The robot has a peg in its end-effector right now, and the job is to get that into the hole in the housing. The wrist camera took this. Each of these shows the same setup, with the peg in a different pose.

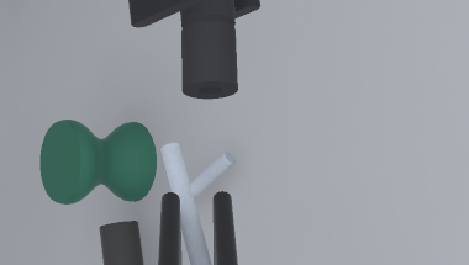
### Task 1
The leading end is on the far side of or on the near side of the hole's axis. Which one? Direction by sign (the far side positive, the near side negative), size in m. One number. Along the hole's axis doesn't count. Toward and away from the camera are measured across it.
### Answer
0.0313
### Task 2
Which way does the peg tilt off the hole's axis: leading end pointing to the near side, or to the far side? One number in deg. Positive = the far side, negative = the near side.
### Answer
6
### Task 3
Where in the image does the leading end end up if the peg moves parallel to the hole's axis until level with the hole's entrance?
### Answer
(169, 134)

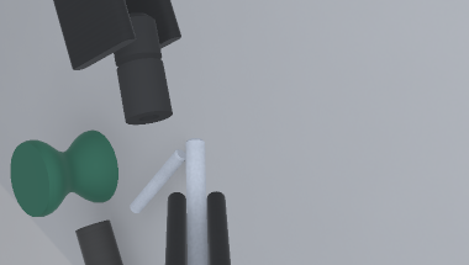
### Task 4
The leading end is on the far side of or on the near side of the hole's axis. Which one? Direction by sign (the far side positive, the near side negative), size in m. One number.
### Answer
0.0044
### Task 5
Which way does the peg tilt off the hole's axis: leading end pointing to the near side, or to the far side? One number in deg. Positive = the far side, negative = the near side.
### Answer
3
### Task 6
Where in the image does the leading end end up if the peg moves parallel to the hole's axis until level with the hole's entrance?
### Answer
(190, 114)

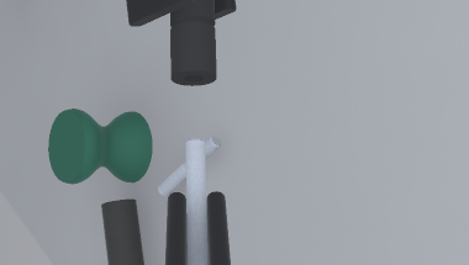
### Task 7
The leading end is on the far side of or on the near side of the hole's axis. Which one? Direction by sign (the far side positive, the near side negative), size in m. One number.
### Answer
0.0000
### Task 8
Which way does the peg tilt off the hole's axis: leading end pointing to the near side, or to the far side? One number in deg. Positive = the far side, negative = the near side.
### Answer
0
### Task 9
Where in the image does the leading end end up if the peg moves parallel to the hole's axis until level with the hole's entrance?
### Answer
(193, 78)
